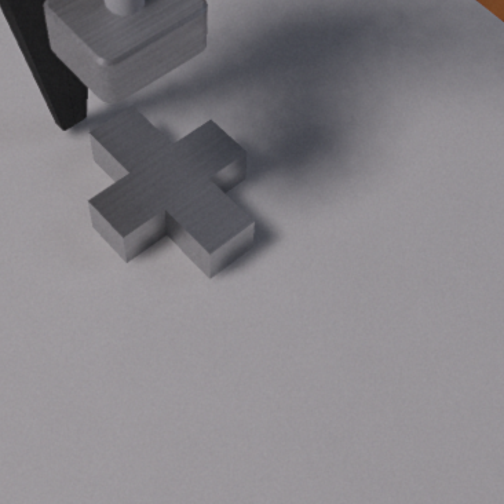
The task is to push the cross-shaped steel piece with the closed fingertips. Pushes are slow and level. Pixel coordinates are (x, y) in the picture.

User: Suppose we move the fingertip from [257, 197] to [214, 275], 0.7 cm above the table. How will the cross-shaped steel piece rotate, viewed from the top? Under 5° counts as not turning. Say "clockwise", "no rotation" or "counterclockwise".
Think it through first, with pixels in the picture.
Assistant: In the picture, it goes mostly down.
The center of mass is at [169, 189]. Projected to the push's height, it's at [170, 193].
The push's line passes right of the center of mass.
Pushing down, right of the center of mass, turns it clockwise.
Answer: clockwise
